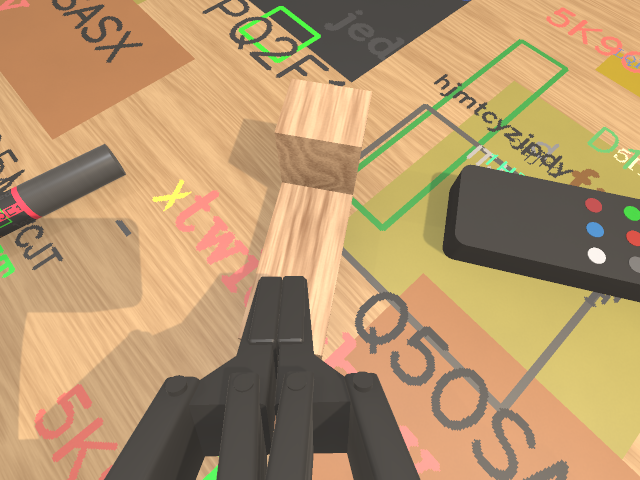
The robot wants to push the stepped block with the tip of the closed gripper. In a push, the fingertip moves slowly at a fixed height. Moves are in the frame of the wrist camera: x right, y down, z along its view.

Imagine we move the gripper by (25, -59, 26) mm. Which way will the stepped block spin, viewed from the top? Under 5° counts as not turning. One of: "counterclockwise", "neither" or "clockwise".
counterclockwise

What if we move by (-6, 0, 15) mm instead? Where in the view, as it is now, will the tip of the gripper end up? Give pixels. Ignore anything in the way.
(271, 296)

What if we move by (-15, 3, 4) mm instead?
(243, 309)
